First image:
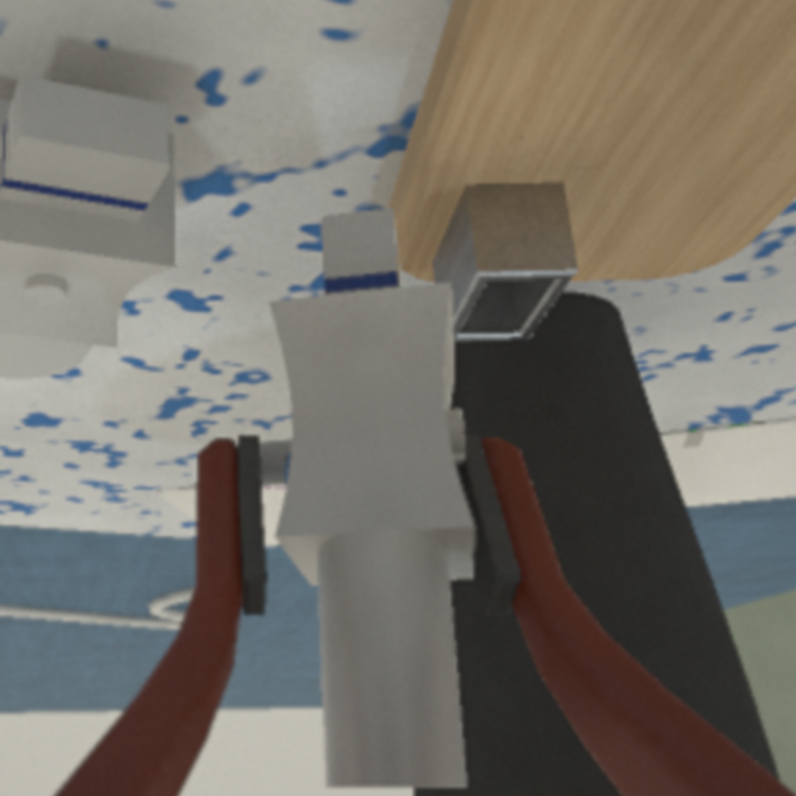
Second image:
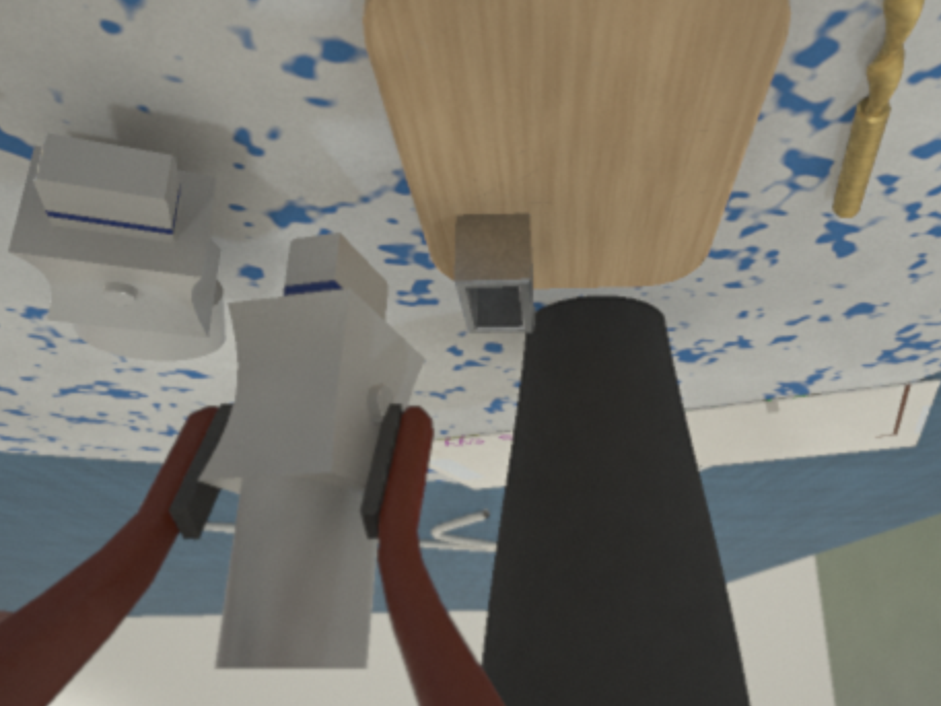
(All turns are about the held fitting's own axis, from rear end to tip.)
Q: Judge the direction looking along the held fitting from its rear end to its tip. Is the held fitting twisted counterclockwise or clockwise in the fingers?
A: Counterclockwise

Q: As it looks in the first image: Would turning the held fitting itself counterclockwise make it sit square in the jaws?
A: No

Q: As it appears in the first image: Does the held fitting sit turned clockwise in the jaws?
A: No

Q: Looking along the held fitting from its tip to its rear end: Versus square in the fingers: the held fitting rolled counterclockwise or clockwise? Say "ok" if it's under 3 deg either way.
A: Clockwise
